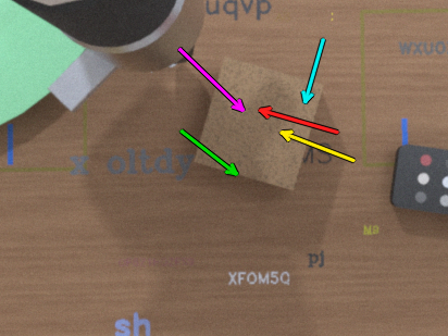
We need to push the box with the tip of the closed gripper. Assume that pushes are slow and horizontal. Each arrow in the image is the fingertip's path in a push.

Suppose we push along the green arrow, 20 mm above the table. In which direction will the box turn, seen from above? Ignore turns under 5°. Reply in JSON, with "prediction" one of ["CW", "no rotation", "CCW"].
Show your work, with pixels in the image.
The push goes from [181, 131] to [236, 173].
In the image, it goes mostly right.
The center of mass is at [260, 125].
The push's line passes below the center of mass.
Pushing right, below the center of mass, turns it counterclockwise.
Answer: {"prediction": "CCW"}
